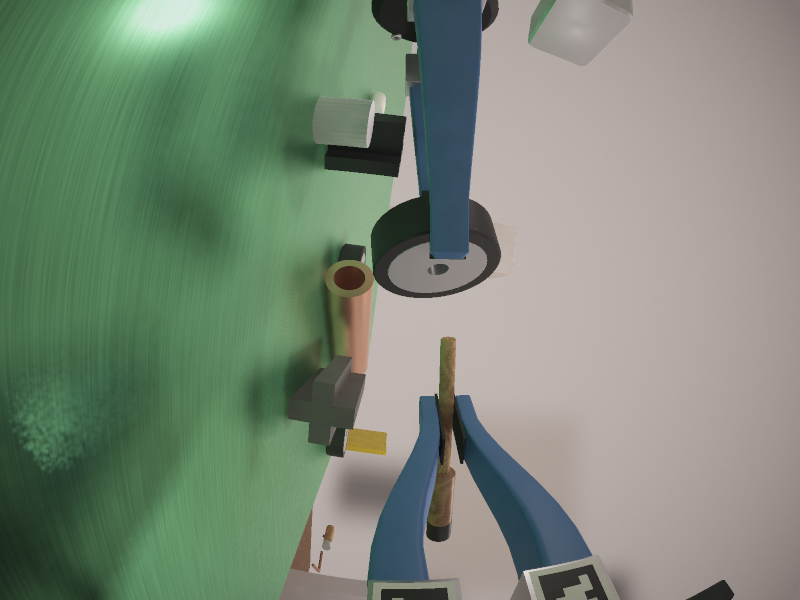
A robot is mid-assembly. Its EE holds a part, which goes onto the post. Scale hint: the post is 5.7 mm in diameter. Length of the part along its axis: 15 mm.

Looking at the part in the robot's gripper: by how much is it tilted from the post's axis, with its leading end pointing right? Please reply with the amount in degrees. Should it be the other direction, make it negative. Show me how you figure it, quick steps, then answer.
Leading end at x=438, y=269
10 mm back along its center line: x=434, y=247
If it were straight, that would be at x=438, y=242
The difference has a component of 4.3 px left
At about 2.67 px/mm, that's 4.3 / 2.67 = 1.6 mm
Its back end leans asin(1.6 / 10) = 9° that way, so its leading end points right
Answer: +9

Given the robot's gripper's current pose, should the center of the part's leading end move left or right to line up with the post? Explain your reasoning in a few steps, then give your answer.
Leading end at x=438, y=269, post at x=448, y=338
Gap along the axis ≈ 24.4 mm
Pushed straight on, it lands at x=437, y=334
Its miss has a component of 11.0 px left
Scale that way ≈ 2.72 px/mm
Offset = 11.0 / 2.72 = 4.0 mm
Answer: Right

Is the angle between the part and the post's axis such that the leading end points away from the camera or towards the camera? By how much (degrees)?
Towards, 32°

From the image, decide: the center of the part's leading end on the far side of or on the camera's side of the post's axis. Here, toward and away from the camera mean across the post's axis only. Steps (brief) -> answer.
Leading end at x=438, y=269, post at x=448, y=338
Gap along the axis ≈ 24.4 mm
Pushed straight on, it lands at x=437, y=334
Its miss has a component of 2.9 px away from the camera
Scale that way ≈ 0.57 px/mm
Offset = 2.9 / 0.57 = 5.1 mm
Answer: Far side
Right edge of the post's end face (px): x=454, y=338
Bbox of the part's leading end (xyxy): [373, 229, 501, 298]
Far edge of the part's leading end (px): x=444, y=297
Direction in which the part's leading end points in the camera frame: [0.10, 0.89, -0.44]
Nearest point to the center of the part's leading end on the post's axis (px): x=449, y=270
